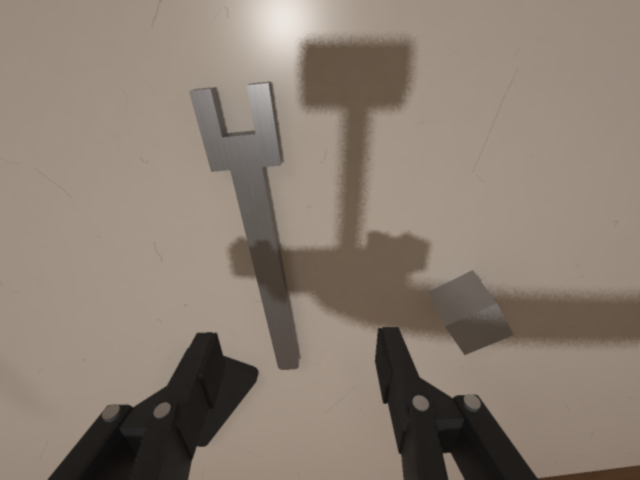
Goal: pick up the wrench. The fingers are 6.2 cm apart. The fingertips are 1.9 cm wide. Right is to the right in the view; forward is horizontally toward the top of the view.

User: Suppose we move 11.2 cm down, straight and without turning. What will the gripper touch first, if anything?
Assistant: The wrench
